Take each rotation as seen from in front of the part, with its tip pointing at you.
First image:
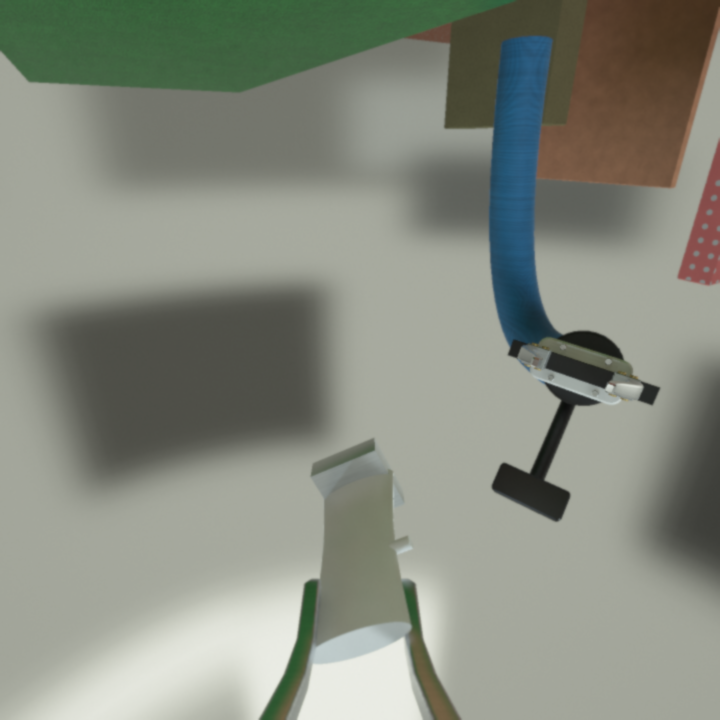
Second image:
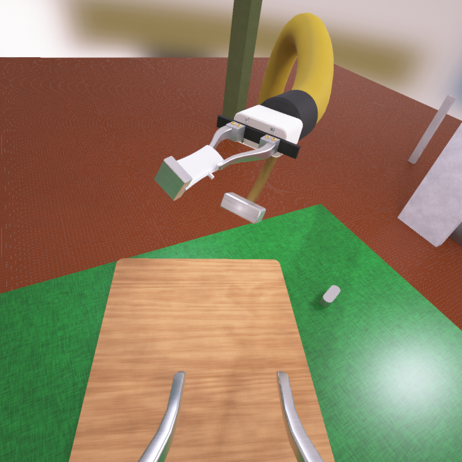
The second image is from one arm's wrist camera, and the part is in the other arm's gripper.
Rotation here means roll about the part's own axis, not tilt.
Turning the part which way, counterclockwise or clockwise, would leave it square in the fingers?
Counterclockwise
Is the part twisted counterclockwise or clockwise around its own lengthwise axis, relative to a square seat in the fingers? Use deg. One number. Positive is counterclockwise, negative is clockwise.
-26
